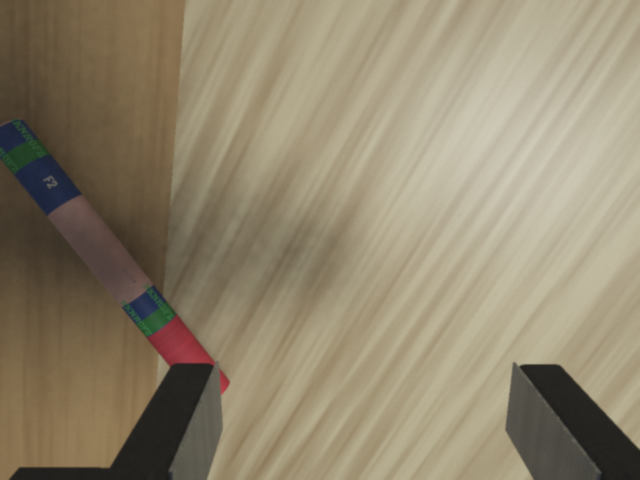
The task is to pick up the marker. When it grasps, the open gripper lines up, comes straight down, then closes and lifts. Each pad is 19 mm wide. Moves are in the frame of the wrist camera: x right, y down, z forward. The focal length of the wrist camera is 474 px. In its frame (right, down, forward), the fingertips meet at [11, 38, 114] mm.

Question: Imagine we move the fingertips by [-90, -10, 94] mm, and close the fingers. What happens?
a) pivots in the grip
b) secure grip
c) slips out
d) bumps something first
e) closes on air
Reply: b
